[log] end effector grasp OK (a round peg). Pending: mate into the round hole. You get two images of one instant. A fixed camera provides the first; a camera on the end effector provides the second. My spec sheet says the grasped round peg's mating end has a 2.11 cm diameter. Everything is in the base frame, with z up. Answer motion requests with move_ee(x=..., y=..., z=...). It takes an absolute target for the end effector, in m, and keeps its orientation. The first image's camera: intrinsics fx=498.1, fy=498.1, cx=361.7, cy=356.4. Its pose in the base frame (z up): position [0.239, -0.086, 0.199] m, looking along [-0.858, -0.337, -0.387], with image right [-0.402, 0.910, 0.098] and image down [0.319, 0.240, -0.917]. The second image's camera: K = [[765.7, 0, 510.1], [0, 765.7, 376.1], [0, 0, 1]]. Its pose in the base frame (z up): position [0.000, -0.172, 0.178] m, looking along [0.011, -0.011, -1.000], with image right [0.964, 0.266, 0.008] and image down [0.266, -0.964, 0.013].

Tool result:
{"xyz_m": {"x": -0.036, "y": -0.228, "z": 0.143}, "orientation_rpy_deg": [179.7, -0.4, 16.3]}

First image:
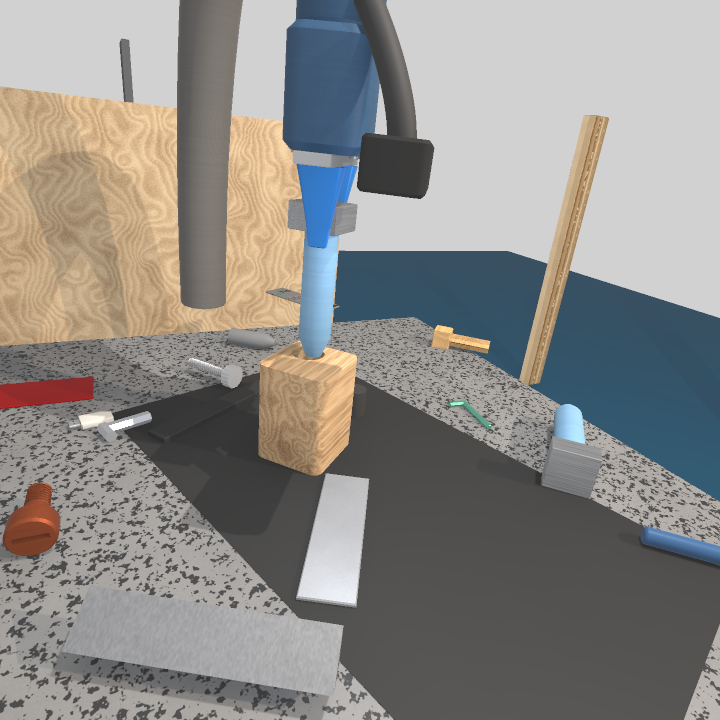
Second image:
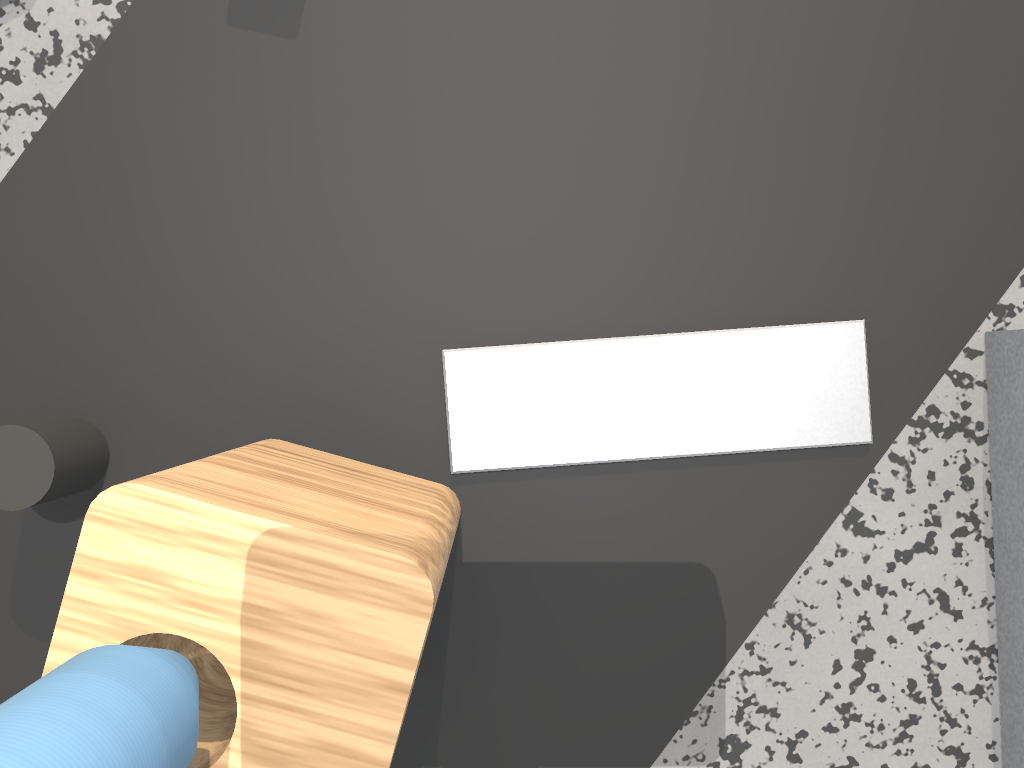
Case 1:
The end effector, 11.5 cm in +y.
move_ee(x=-0.036, y=-0.113, z=0.143)
